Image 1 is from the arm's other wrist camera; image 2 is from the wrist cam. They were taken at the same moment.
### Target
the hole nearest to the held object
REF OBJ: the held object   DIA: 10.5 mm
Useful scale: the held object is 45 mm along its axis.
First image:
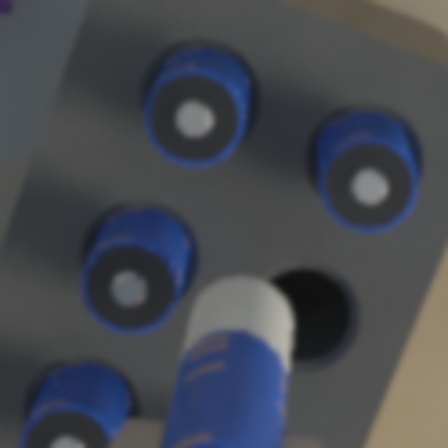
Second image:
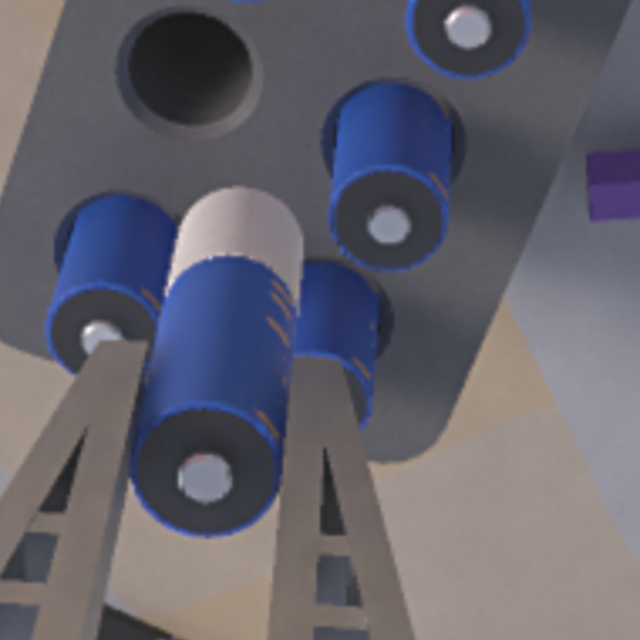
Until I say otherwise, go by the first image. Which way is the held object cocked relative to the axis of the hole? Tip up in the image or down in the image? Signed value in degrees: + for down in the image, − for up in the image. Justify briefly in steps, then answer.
Tip at (241, 322)
30 mm back along its center line: (223, 435)
If it were straight, that would be at (233, 401)
The difference has a component of 34.4 px down in the image
At about 10.49 px/mm, that's 34.4 / 10.49 = 3.3 mm
Its rear end leans asin(3.3 / 30) = 6° that way, so its tip points up in the image
Final answer: -6

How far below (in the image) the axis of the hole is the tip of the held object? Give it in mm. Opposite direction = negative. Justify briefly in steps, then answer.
Tip at (241, 322), hole at (302, 317)
Gap along the axis ≈ 23.9 mm
Pushed straight in, it lands at (246, 273)
Its miss has a component of 44.7 px up in the image
Scale that way ≈ 8.38 px/mm
Offset = 44.7 / 8.38 = 5.3 mm
Final answer: -5.3
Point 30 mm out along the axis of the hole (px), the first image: (302, 386)
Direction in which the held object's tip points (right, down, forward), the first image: [-0.04, -0.36, 0.93]
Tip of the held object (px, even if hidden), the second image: (241, 244)
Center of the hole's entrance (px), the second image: (189, 74)
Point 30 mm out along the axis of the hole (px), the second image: (153, 221)
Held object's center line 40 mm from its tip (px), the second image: (209, 447)
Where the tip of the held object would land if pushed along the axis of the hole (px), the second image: (261, 126)
